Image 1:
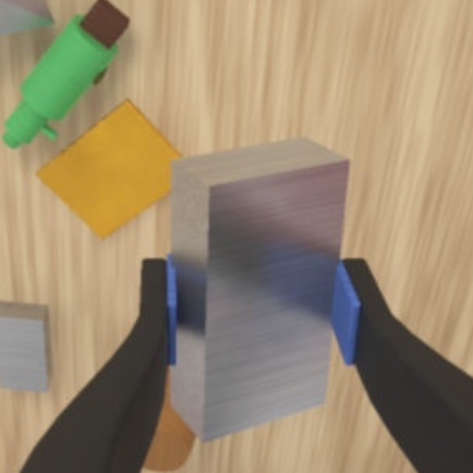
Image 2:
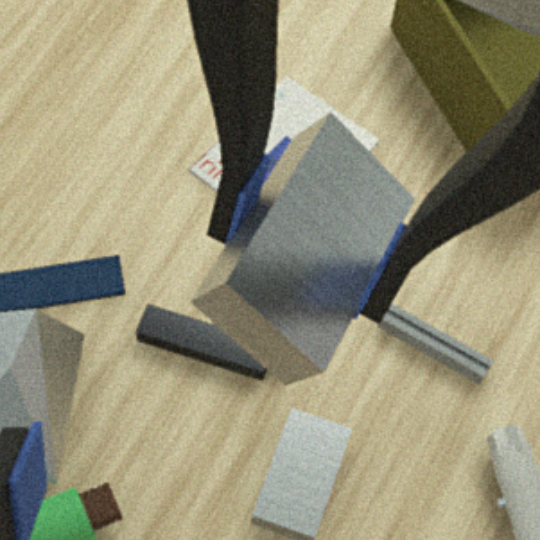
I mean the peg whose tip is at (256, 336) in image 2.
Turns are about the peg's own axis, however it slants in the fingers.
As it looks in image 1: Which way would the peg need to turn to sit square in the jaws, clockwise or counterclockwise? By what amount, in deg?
clockwise, 26°
